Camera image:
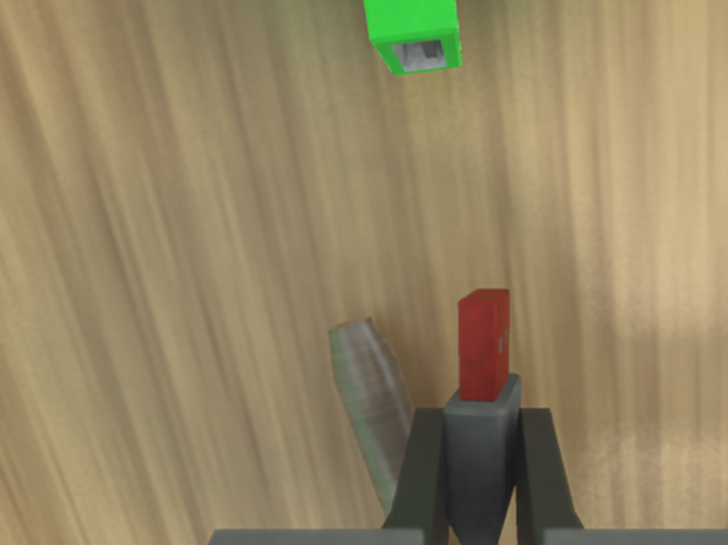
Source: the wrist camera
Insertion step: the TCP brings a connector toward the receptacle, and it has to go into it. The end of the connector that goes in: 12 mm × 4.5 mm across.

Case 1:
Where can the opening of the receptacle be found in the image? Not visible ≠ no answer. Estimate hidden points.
[421, 56]
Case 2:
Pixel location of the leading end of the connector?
[485, 293]
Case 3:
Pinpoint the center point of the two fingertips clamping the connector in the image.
[482, 438]
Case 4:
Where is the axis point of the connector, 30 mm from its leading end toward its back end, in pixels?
[485, 514]
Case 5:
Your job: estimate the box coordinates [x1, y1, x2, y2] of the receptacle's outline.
[390, 38, 447, 71]
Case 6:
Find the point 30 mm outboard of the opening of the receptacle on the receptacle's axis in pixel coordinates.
[456, 324]
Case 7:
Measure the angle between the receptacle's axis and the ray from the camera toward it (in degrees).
78°
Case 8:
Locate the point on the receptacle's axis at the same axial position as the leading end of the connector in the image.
[452, 296]
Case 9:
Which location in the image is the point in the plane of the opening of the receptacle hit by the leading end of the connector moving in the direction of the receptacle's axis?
[457, 48]
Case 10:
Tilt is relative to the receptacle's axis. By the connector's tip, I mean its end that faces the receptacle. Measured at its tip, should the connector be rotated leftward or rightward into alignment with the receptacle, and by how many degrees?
Leftward, 7°
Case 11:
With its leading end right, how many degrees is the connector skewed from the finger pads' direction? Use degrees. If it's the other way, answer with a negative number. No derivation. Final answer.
0
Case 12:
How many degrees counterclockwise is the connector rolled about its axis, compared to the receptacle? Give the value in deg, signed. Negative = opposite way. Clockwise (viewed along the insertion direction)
10
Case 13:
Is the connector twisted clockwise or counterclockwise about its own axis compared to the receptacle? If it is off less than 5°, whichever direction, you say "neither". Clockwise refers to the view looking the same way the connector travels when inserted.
Counterclockwise
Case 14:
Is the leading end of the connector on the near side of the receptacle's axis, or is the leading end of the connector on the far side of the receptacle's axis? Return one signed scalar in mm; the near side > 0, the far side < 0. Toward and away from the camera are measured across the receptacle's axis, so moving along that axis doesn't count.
2
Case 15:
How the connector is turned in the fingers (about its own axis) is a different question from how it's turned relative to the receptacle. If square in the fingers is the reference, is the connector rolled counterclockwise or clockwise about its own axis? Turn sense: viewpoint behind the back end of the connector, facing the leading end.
Counterclockwise
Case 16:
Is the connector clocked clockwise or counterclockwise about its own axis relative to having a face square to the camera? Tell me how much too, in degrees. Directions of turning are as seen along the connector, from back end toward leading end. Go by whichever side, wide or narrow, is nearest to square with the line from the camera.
Counterclockwise, 10°
